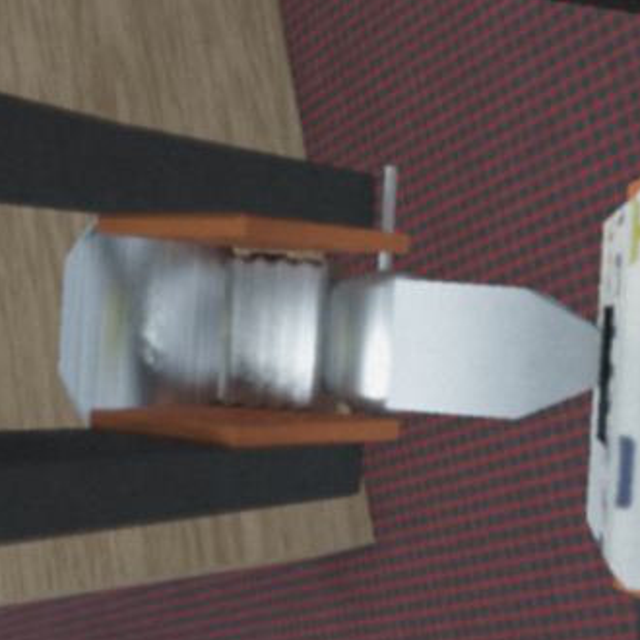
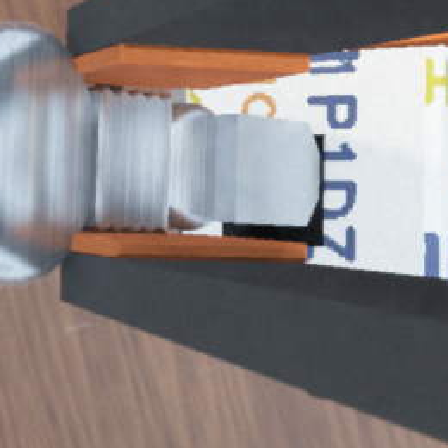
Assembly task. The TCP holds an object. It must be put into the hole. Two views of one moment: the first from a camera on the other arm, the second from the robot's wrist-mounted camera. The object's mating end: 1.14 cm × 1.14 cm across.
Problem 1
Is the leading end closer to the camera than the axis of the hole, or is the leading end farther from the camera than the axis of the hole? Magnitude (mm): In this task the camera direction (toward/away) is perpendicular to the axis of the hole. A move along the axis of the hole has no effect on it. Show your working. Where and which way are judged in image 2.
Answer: Image 2: leading end at [301, 176], hole at [271, 189]
Image 1: leading end at [602, 358], hole at [604, 374]
Let g be the gap along the axis, d the offset away from image 2's camera, and s the offset downward in image 2
s ≈ -1.7 mm
In image 2 it looks -3.2 mm out along the axis: 0.46 g + 0.89 d + 0.01 s = -3.2
In image 1 it looks 0.3 mm out along the axis: 1.0 g + 0.08 d + 0.01 s = 0.3
Solving: g = 0.6 mm, d = -3.9 mm
So: 3.9 mm closer

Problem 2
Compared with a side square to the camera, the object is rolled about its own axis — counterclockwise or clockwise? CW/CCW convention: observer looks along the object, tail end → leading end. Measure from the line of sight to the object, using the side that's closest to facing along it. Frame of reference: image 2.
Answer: counterclockwise

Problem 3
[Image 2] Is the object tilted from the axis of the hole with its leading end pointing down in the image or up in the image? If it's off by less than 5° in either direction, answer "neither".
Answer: neither

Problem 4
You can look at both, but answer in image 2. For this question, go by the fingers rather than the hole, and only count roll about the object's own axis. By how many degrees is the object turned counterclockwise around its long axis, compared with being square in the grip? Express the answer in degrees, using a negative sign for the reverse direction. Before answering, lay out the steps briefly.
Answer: Across its leading end, its midline runs from [301, 196] to [302, 155]
Square in the fingers, that would run from [301, 196] to [302, 155]
So it's rolled about 0°
So: 0

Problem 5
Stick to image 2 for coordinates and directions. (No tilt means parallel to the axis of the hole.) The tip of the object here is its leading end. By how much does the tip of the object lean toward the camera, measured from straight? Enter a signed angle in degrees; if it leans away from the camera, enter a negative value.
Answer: 11°

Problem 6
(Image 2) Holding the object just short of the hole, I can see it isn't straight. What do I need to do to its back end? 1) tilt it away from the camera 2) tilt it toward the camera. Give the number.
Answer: 2

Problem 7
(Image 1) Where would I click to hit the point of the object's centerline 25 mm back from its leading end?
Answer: [338, 338]

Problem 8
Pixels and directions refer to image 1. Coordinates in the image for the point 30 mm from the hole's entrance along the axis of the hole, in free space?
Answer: [285, 356]

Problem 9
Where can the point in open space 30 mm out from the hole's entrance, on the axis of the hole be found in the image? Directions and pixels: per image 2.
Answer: [129, 182]

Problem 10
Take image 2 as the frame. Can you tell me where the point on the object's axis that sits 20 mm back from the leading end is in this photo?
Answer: [183, 166]

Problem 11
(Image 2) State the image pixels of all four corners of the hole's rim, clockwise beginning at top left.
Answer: [223, 135], [325, 134], [323, 247], [221, 241]

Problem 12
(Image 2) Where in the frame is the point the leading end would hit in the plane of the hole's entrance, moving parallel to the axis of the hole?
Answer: [304, 176]

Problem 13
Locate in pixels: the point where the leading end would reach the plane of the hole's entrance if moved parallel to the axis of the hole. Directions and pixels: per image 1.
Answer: [609, 358]
